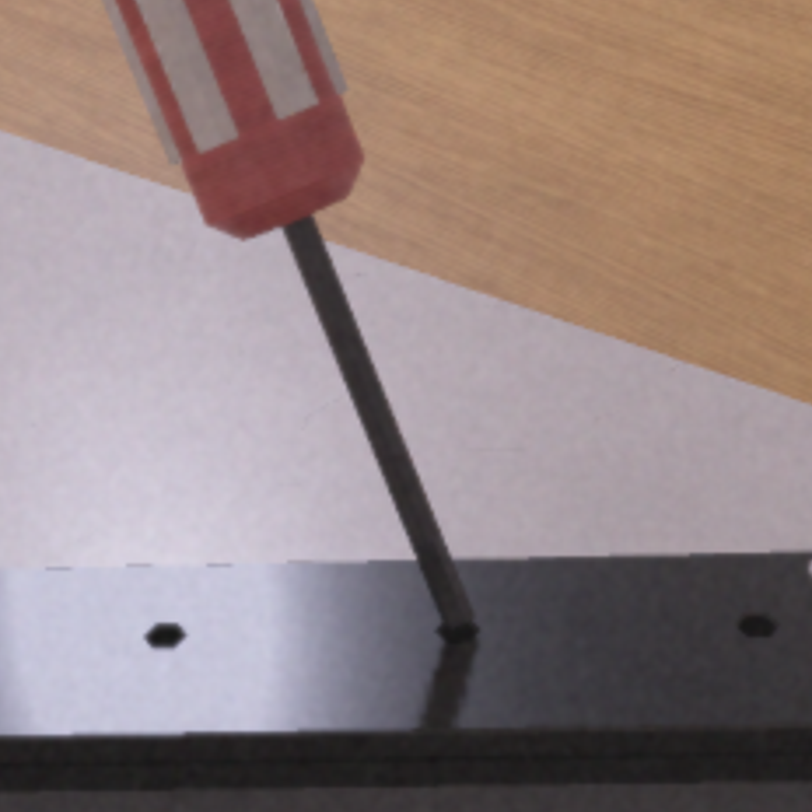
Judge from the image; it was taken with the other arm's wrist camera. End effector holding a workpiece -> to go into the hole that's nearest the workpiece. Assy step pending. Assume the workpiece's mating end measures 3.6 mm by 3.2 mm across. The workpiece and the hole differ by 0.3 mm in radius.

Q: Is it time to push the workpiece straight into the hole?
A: No. Swing the workpiece's tail end 21° to the right and 25° toward the viewer, pivoting on its bottom. Then slide it straight in.
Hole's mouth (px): (458, 630)
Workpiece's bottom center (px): (460, 623)
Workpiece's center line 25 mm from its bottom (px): (375, 413)
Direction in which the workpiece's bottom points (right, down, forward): [0.38, 0.90, 0.19]
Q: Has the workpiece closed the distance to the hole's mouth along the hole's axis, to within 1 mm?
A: Yes
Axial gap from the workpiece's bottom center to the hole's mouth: 0.10 cm
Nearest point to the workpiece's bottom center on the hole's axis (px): (458, 623)
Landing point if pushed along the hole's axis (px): (460, 630)
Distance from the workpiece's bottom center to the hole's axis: 0.03 cm
